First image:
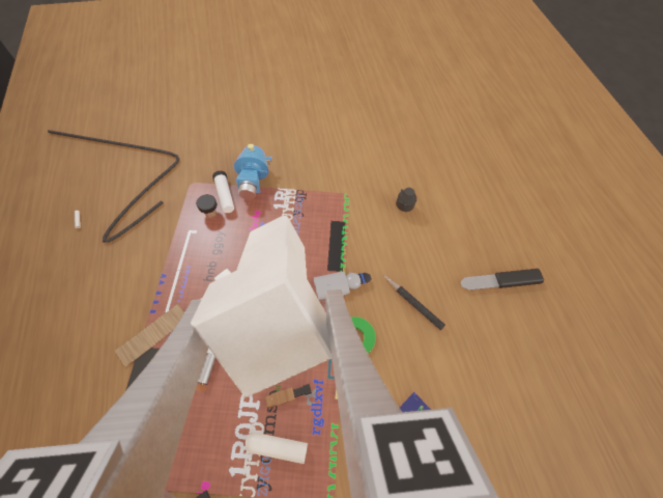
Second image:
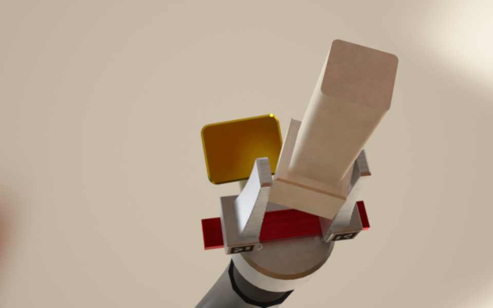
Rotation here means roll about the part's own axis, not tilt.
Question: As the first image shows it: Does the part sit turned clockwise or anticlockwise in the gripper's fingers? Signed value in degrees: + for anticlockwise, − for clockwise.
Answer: 24
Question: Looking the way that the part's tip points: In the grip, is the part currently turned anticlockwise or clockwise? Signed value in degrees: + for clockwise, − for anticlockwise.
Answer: -24
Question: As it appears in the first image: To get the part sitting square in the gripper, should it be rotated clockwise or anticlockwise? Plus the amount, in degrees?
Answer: clockwise, 24°
